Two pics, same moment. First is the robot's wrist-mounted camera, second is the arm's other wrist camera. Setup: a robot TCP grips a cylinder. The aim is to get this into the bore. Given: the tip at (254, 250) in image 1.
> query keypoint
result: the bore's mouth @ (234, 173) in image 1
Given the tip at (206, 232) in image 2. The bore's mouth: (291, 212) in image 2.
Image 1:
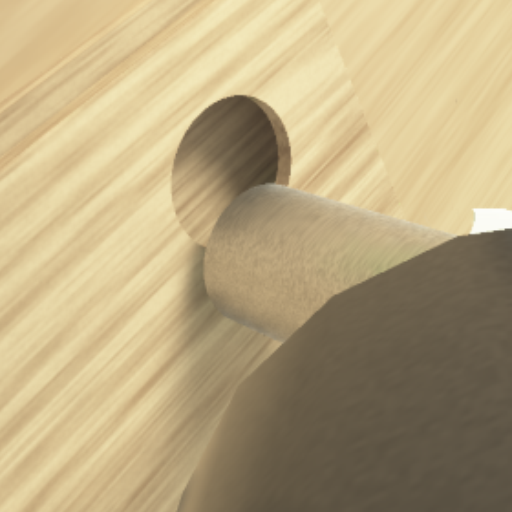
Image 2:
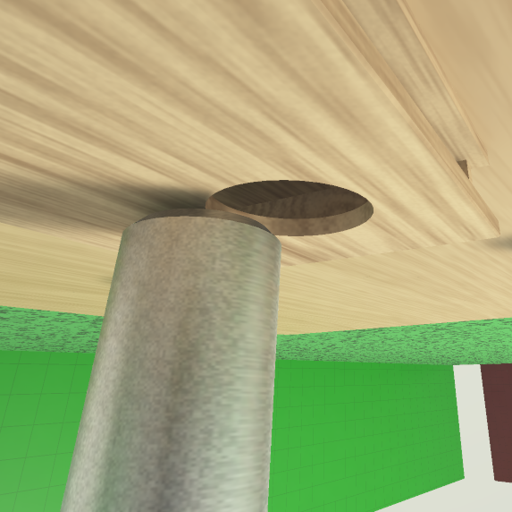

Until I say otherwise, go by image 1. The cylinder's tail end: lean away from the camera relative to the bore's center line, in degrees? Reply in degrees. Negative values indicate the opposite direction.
-3
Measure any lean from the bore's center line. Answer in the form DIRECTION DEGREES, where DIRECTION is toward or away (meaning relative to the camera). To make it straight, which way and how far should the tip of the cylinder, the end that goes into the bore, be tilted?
toward 3
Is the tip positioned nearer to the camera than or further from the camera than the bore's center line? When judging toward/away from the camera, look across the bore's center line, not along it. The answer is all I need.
further
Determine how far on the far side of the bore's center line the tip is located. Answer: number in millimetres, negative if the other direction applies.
7.1
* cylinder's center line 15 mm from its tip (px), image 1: (313, 272)
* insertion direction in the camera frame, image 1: [-0.76, -0.14, 0.64]
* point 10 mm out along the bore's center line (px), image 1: (275, 183)
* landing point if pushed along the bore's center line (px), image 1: (243, 247)
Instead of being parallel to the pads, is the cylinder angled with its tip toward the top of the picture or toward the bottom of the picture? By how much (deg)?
0°
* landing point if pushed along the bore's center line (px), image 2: (208, 216)
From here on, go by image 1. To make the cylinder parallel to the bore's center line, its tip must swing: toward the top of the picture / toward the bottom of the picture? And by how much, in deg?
down, 1°
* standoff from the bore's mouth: 2.7 mm
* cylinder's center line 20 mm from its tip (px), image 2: (188, 368)
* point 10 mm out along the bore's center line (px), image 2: (288, 275)
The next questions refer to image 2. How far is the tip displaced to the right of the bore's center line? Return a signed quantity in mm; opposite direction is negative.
-13.0
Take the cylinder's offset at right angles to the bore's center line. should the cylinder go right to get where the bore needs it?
yes
